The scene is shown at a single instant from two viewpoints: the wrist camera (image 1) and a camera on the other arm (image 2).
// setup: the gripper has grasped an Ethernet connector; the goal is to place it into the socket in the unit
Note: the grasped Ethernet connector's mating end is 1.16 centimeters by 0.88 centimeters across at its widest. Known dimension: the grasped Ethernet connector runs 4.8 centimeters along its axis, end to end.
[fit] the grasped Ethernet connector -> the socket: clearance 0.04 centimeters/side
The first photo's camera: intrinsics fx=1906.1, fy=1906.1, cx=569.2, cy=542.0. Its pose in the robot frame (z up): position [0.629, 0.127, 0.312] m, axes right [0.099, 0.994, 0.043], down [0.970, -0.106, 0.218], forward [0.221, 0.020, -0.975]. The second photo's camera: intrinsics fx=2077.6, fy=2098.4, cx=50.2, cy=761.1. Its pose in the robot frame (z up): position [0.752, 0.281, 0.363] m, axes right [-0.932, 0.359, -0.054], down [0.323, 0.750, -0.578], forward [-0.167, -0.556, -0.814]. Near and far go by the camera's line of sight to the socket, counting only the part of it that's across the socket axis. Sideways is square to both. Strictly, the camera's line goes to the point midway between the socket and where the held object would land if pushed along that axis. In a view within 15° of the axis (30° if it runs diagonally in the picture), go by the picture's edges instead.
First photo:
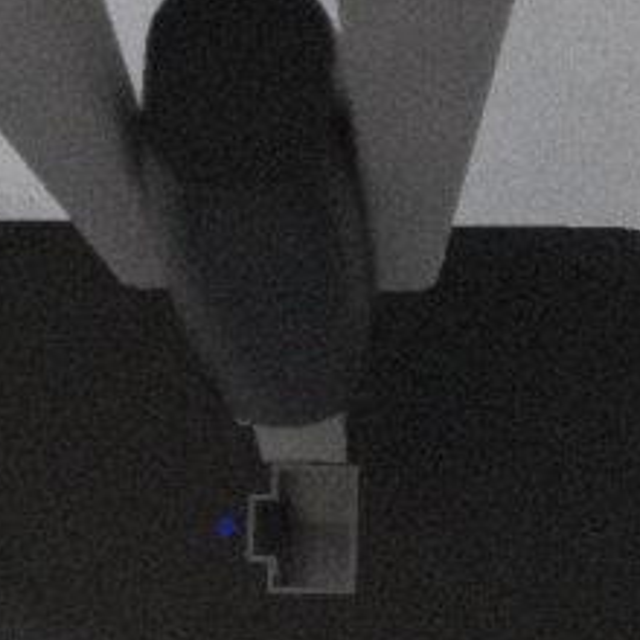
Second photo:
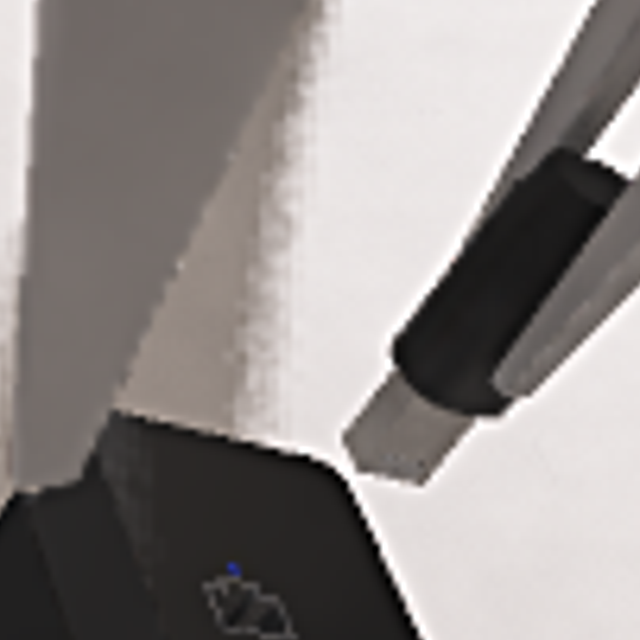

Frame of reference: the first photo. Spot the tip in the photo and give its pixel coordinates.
(306, 398)
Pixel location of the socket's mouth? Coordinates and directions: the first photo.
(313, 528)
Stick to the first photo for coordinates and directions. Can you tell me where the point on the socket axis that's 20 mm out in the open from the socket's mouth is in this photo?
(295, 452)
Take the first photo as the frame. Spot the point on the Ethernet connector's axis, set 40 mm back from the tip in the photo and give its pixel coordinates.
(252, 144)
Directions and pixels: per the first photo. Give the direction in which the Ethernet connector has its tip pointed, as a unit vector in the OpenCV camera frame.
[-0.04, 0.33, 0.94]
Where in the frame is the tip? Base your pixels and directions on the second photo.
(380, 462)
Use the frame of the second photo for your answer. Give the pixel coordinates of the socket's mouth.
(250, 612)
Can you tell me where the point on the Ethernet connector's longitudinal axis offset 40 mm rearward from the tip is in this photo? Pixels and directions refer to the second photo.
(564, 232)
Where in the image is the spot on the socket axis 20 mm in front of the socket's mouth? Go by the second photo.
(325, 518)
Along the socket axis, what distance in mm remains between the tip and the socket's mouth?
33.0 mm
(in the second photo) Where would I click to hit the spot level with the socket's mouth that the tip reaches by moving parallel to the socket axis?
(252, 623)
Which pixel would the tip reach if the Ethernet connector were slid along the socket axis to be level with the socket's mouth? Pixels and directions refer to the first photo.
(335, 531)
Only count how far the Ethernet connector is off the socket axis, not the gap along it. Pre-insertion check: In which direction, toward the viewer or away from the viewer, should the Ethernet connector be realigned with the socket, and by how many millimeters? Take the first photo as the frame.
Away from the viewer, 0.8 mm
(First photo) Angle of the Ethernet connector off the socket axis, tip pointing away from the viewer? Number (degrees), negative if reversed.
0
